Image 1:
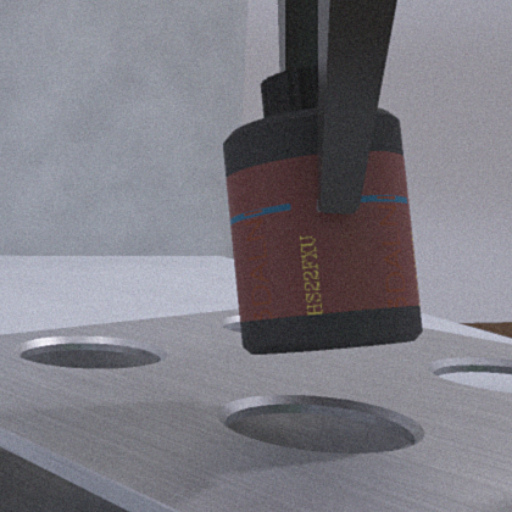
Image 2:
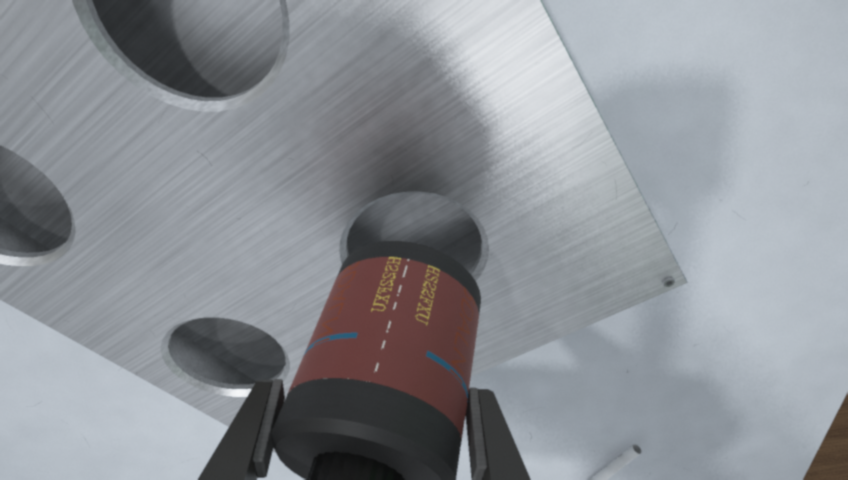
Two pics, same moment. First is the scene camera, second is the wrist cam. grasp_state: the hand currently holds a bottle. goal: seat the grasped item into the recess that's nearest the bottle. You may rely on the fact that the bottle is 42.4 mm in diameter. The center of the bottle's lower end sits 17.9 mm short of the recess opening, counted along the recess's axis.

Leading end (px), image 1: (331, 347)
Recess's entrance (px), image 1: (318, 420)
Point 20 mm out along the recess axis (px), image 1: (324, 339)
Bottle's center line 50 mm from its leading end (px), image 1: (310, 142)
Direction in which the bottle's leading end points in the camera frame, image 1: [0.09, 0.99, -0.06]
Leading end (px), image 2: (410, 287)
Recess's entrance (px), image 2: (414, 254)
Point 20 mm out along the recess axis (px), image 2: (414, 297)
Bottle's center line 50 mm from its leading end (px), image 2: (364, 455)
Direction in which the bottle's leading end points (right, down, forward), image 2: [0.19, -0.69, 0.70]
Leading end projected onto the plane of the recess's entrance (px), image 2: (410, 249)
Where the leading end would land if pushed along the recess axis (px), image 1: (326, 419)

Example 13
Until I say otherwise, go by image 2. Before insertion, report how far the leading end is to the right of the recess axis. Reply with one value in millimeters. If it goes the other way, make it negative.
-1.2

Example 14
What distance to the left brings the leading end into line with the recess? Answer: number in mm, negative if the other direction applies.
-1.2

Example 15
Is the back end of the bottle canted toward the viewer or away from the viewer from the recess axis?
Away

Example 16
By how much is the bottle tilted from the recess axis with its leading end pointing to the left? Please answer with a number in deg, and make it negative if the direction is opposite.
-12

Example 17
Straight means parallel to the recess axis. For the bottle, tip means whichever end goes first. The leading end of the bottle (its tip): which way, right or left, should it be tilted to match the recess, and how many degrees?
Left, 12°

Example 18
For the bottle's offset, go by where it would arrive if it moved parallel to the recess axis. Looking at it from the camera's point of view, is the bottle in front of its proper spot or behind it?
front

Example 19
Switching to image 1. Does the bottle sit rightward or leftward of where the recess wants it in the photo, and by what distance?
Rightward, 1.9 mm

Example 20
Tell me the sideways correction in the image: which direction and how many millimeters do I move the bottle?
Left, 1.9 mm

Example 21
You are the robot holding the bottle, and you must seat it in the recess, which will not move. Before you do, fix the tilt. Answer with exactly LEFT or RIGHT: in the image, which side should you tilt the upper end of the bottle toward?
RIGHT

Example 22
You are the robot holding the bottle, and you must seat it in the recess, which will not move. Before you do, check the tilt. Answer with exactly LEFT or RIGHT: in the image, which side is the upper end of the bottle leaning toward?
LEFT
